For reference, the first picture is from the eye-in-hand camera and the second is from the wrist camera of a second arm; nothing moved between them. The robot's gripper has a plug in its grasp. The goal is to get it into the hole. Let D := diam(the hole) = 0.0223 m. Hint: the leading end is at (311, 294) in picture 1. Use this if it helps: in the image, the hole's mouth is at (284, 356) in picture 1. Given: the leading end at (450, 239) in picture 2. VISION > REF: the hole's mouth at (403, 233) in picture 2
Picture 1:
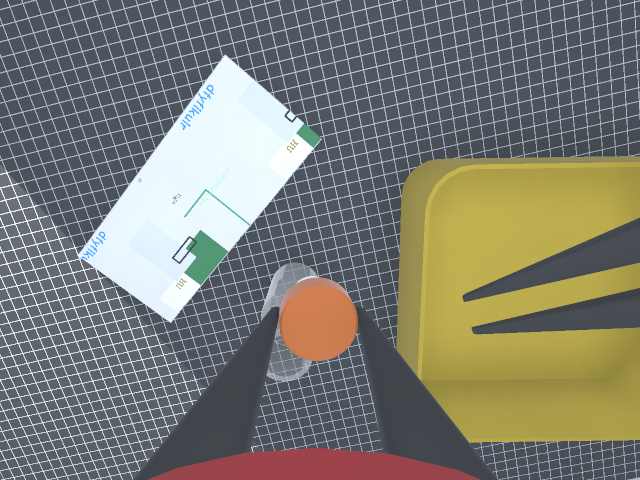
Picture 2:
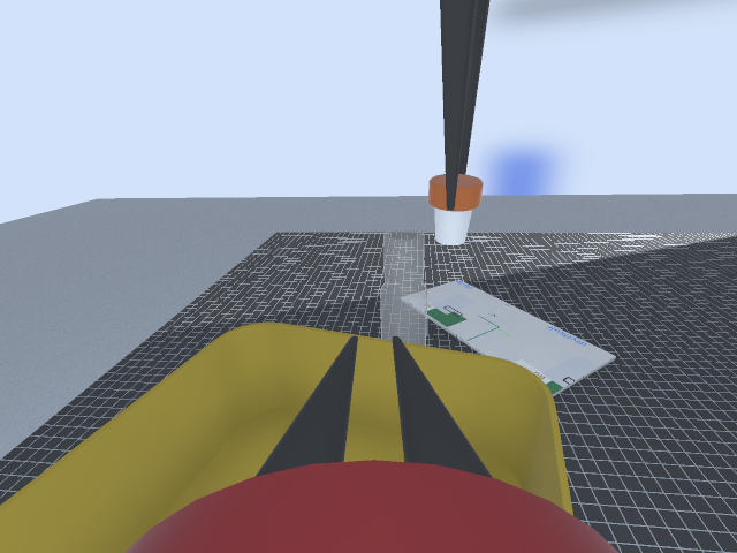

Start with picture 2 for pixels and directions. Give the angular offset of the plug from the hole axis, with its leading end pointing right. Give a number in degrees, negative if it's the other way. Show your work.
Leading end at (450, 239)
10 mm back along its center line: (451, 224)
If it were straight, that would be at (451, 223)
The difference has a component of 0.5 px right
At about 1.66 px/mm, that's 0.5 / 1.66 = 0.3 mm
Its rear end leans asin(0.3 / 10) = 2° that way, so its leading end points left
Final answer: -2
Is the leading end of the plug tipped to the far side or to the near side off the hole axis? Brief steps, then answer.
If it were straight, the plug would be seen about 72° from end-on
It's seen about 66° from end-on
Its rear end leans 72 - 66 = 6° to the near side, so its leading end points to the far side
Final answer: far side
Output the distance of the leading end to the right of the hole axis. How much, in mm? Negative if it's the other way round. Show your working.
Leading end at (450, 239), hole at (403, 233)
Gap along the axis ≈ 2.8 mm
Pushed straight in, it lands at (449, 243)
Its miss has a component of 46.2 px right
Scale that way ≈ 1.53 px/mm
Offset = 46.2 / 1.53 = 30.2 mm
Final answer: 30.2
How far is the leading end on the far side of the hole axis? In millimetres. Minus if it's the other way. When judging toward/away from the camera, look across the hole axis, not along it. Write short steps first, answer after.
Picture 2: leading end at (450, 239), hole at (403, 233)
Picture 1: leading end at (311, 294), hole at (284, 356)
Let g be the gap along the axis, d the offset away from picture 2's camera, and s the offset to the right in picture 2
s ≈ 30.2 mm
In picture 2 it looks -3.8 mm out along the axis: 0.96 g + 0.29 d - 0.02 s = -3.8
In picture 1 it looks 8.1 mm across the axis (right is positive): -0.93 d - 0.36 s = 8.1
Solving: g = 2.8 mm, d = -20.4 mm
Final answer: -20.4
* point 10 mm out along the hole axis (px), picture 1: (282, 367)
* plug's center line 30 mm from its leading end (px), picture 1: (317, 318)
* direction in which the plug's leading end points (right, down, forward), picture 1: [-0.10, -0.18, 0.98]
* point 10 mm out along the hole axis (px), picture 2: (404, 219)
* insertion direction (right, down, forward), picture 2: [0.03, 0.91, 0.40]
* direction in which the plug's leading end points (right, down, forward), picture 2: [0.01, 0.86, 0.50]
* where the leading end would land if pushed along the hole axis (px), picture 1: (311, 292)
